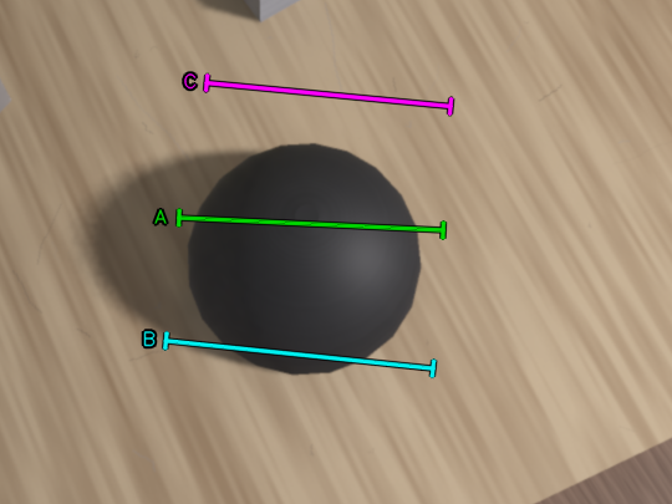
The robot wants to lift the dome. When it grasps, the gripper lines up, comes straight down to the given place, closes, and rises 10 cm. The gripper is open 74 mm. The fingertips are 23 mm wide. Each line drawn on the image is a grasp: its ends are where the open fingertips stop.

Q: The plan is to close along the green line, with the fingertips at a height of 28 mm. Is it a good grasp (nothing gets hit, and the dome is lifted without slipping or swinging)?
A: No.
